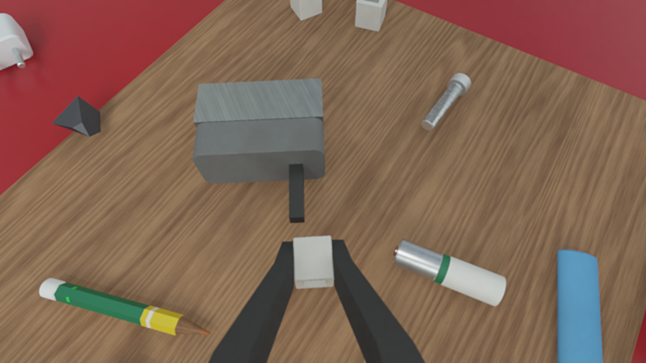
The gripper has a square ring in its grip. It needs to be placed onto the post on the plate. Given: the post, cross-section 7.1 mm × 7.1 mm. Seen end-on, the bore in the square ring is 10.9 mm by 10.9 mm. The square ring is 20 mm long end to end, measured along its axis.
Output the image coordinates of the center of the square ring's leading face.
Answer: (312, 242)
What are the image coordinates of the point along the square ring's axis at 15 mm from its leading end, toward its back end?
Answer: (314, 273)
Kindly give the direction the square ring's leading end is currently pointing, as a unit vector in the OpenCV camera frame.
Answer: [-0.06, -0.89, 0.46]
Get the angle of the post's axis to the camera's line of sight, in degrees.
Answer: 68°
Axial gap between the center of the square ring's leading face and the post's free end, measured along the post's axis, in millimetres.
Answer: 9.5 mm
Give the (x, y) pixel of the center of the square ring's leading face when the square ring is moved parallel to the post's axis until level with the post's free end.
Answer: (311, 224)
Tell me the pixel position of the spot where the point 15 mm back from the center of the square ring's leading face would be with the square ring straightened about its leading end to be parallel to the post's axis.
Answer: (313, 273)
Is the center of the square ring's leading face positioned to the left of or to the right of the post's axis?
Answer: right
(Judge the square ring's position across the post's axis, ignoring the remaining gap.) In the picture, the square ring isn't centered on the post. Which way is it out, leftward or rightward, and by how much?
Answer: Rightward, 7.3 mm
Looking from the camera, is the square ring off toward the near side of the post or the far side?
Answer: Far side
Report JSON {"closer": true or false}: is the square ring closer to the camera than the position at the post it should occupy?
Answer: {"closer": false}
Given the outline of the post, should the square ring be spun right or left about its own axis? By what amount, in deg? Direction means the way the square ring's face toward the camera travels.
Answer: left, 2°
